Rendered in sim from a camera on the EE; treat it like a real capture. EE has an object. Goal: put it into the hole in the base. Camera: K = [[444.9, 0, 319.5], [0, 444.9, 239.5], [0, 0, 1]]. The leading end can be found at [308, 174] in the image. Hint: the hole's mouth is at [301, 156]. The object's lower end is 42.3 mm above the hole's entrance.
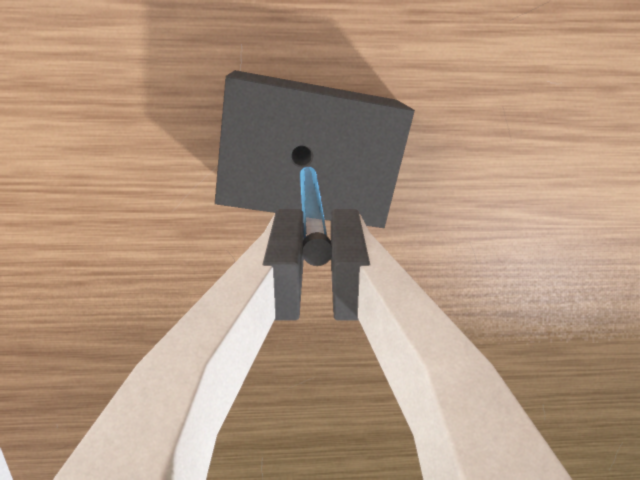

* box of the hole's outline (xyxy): [291, 145, 311, 166]
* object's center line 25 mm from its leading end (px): [309, 189]
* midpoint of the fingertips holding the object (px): [317, 233]
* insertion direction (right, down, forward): [-0.07, -0.41, 0.91]
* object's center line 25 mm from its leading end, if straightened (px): [310, 189]
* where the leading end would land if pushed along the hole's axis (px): [305, 154]
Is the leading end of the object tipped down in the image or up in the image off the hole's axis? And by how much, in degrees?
0°
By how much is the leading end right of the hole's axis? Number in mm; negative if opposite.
2.1
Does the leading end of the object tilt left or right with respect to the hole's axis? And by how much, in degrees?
0°
